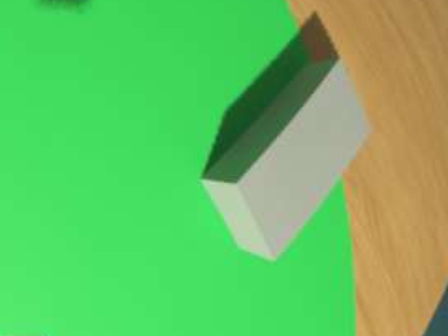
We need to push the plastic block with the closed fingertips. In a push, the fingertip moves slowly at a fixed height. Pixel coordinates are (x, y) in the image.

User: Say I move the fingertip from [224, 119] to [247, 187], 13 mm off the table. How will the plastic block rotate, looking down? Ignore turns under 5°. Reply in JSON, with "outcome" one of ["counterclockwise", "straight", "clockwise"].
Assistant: {"outcome": "counterclockwise"}
